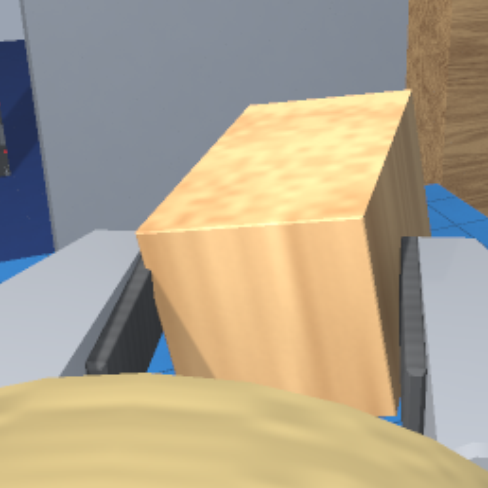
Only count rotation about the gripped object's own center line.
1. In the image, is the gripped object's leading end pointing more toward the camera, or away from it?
Away

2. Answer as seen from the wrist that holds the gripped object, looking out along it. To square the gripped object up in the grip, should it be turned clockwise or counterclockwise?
Clockwise
